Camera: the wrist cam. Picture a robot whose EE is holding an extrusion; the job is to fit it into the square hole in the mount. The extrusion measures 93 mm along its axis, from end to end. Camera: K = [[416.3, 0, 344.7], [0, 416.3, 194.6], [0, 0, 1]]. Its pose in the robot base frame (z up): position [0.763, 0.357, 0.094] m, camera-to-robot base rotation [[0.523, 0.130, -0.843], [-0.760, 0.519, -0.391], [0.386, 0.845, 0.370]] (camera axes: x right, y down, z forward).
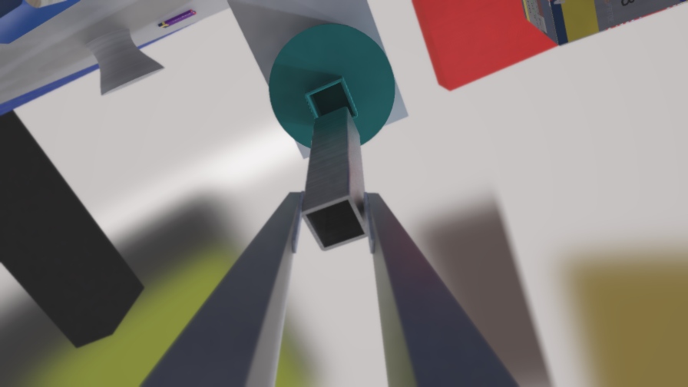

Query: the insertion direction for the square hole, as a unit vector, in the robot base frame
[-0.84, -0.55, 0.00]
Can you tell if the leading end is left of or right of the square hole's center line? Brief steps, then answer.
Leading end at (337,128), square hole at (331,105)
Gap along the axis ≈ 17.7 mm
Pushed straight in, it lands at (337,120)
Its miss has a component of 5.6 px right
Scale that way ≈ 1.67 px/mm
Offset = 5.6 / 1.67 = 3.4 mm
Answer: right
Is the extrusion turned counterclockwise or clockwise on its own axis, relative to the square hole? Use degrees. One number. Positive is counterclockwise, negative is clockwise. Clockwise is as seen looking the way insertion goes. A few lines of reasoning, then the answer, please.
Across its leading end, its midline runs from (321,134) to (353,121)
Matched to the square hole, that would run from (321,134) to (353,121)
So it's rolled about 0°
Answer: 0
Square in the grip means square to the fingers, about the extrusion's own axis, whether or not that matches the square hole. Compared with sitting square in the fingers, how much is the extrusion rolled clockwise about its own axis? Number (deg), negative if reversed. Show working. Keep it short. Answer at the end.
Across its leading end, its midline runs from (321,134) to (353,121)
Square in the fingers, that would run from (319,127) to (354,128)
So it's rolled about 24° counterclockwise
Answer: -24
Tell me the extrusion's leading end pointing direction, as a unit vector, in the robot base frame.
[-0.79, -0.60, -0.13]
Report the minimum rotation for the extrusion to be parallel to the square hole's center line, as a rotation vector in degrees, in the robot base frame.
[-4, 6, -4]
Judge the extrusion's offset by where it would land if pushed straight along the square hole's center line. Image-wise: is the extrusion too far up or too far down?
Too far down
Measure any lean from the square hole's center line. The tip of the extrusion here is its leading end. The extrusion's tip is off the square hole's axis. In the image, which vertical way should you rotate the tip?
Down
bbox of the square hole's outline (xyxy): [308, 82, 353, 127]
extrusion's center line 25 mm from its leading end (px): (336,146)
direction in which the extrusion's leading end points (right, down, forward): [-0.01, -0.52, 0.85]
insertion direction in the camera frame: [-0.02, -0.39, 0.92]
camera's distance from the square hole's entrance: 25.3 cm
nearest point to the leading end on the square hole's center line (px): (331,111)
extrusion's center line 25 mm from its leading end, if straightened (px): (337,140)
